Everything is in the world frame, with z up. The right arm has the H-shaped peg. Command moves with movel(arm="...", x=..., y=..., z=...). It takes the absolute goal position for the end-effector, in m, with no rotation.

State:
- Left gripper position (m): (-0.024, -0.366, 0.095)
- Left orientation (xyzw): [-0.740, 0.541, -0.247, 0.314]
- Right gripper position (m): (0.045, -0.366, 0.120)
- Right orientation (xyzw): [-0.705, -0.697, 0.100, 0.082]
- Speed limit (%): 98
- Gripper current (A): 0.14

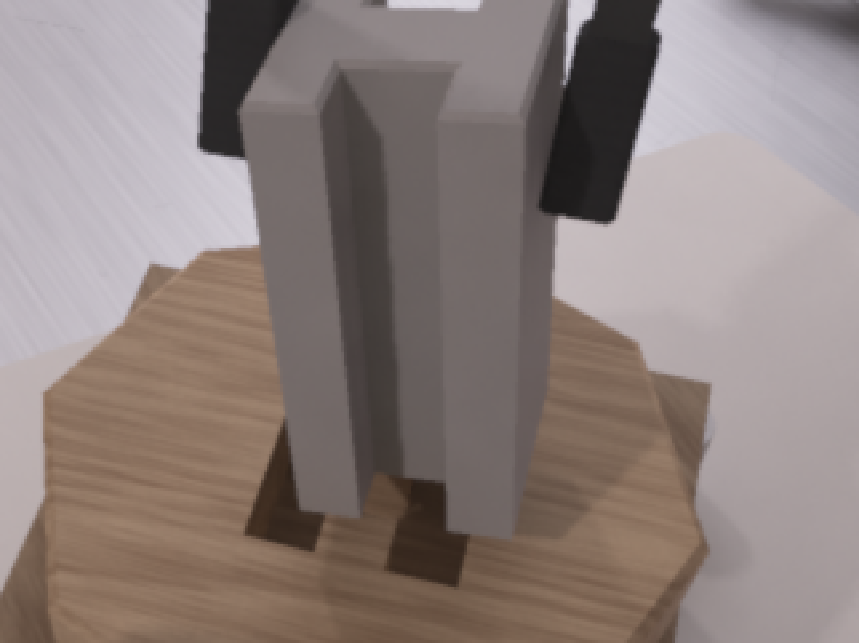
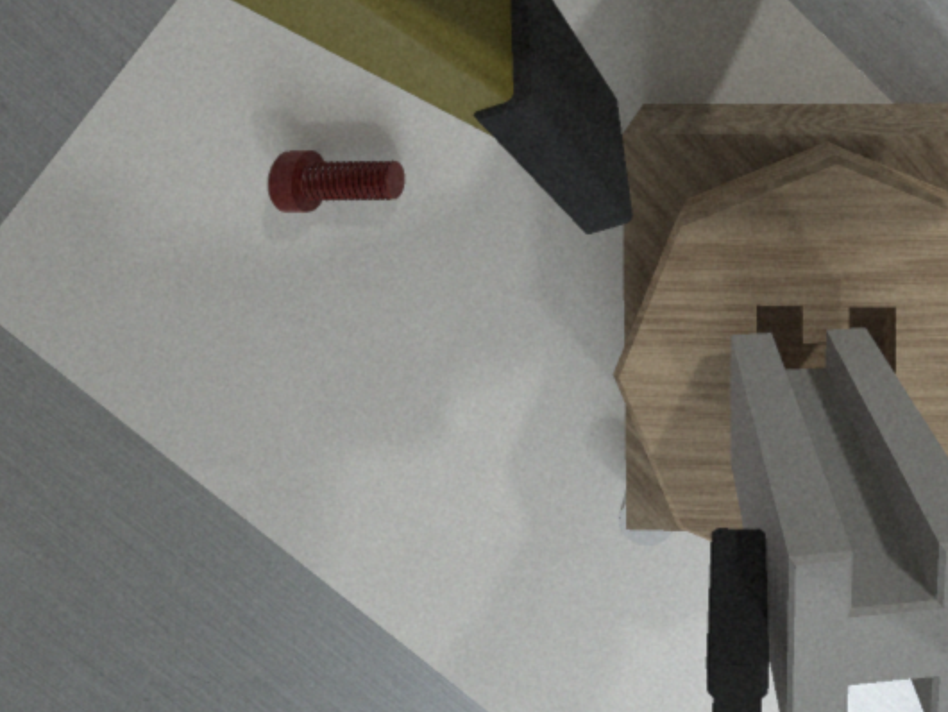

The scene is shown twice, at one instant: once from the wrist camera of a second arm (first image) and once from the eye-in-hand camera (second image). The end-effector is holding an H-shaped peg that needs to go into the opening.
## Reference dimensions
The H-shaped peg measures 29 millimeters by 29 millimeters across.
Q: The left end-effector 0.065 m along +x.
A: movel(arm="left", x=0.041, y=-0.366, z=0.095)

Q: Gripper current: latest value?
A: 0.14 A
